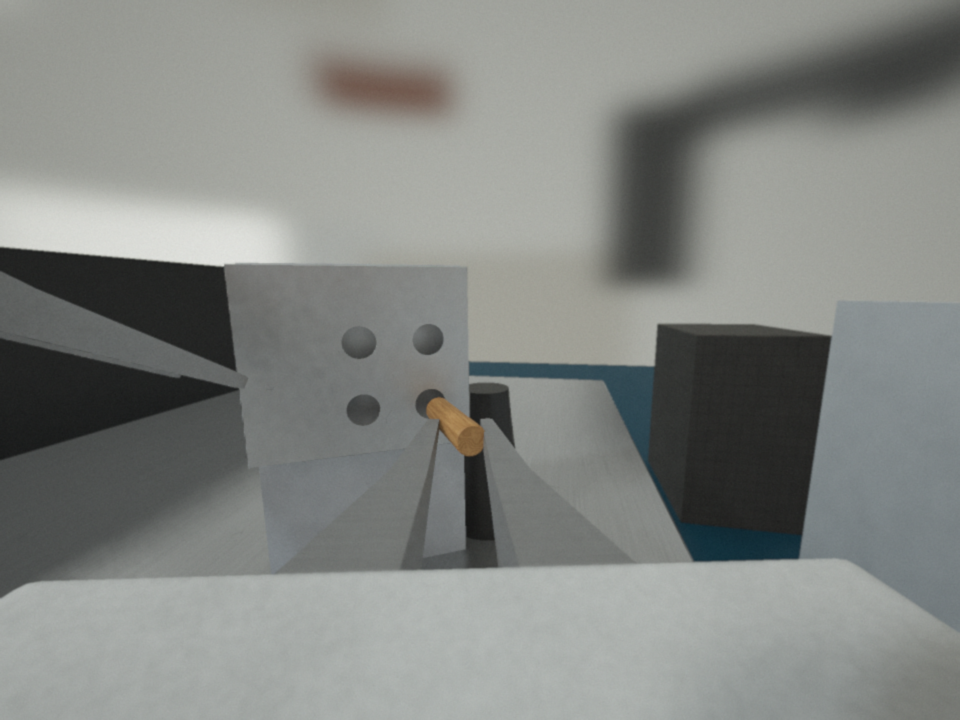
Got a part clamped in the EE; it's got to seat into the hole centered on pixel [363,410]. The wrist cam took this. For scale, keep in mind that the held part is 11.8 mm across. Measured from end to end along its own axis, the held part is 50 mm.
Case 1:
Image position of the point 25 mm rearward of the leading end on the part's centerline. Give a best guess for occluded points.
(452, 422)
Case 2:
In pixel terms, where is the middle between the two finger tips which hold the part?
(460, 423)
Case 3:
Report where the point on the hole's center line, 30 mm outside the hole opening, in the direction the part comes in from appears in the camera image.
(363, 432)
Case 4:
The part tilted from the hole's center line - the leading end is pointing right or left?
left
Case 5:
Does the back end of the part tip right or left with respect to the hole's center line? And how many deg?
4° right
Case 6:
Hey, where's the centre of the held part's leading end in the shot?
(438, 409)
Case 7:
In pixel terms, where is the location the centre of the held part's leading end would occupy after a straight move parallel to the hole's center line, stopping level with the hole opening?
(436, 407)
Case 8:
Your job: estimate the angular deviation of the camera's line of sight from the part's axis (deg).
19
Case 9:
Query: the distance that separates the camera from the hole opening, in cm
18.3 cm
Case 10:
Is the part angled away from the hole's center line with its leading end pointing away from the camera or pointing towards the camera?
away
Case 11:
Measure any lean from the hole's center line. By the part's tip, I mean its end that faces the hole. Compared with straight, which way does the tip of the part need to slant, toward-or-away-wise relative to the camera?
Toward the camera
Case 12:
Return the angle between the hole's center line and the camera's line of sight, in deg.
16
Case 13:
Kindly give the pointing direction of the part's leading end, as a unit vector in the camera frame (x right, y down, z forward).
[-0.34, -0.10, 0.94]
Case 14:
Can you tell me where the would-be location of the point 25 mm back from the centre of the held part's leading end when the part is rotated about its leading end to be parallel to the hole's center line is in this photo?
(449, 426)
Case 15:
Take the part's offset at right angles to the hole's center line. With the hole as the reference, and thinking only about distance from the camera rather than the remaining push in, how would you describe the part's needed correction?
Closer to the camera
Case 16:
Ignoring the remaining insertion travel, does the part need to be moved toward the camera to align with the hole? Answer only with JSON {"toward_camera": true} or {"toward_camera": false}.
{"toward_camera": true}
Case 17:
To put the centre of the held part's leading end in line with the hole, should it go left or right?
left
